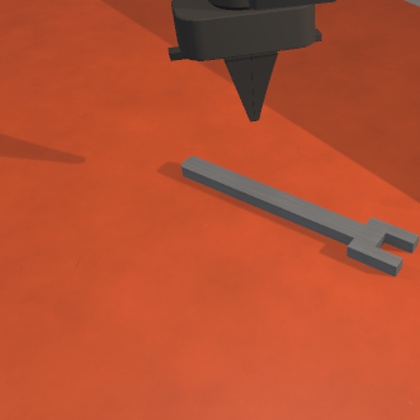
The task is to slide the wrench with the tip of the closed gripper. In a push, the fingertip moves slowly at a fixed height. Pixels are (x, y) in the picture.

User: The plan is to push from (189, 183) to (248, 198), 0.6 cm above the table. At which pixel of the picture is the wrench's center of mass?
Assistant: (298, 211)

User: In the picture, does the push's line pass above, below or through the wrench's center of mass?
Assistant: Through it

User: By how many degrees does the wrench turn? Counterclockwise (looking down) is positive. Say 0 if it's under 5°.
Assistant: 0
